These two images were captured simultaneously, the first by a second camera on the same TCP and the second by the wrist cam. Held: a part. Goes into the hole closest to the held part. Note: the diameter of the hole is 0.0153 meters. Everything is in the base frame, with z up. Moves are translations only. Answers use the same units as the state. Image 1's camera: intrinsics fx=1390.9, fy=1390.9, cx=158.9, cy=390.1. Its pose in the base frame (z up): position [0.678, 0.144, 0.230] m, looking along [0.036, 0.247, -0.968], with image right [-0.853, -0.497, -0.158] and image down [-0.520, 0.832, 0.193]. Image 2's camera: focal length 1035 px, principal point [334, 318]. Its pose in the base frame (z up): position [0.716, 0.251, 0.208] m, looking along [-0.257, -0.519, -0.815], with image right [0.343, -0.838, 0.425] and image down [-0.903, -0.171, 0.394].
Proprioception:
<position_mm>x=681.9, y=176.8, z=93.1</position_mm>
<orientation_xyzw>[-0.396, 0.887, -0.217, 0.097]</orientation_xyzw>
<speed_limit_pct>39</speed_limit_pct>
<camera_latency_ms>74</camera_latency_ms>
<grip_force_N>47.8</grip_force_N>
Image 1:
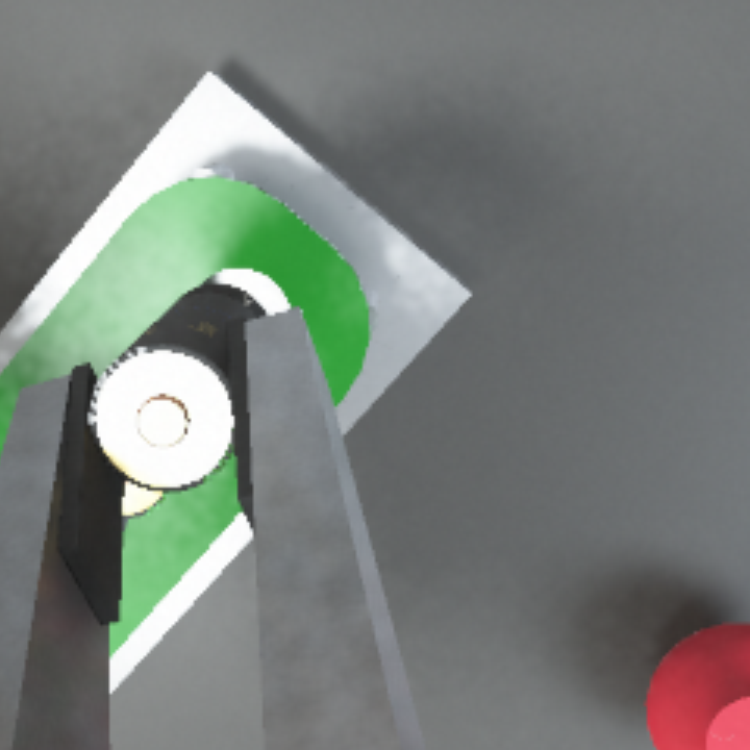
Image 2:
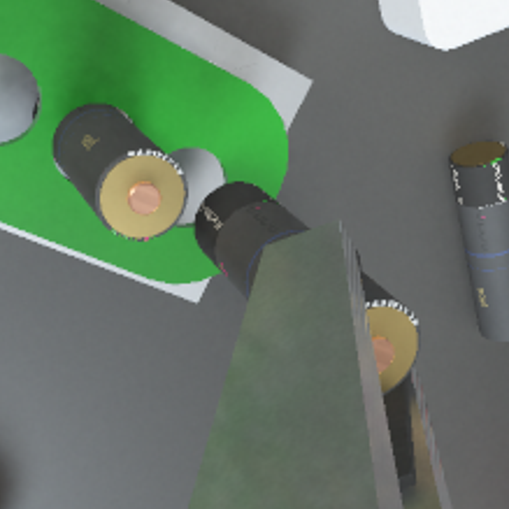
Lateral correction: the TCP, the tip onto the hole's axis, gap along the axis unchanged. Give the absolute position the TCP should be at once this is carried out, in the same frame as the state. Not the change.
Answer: x=681.1, y=177.5, z=93.1
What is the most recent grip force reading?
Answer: 47.8 N
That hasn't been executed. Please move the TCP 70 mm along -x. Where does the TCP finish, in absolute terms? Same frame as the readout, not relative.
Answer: x=611.9, y=176.8, z=93.1
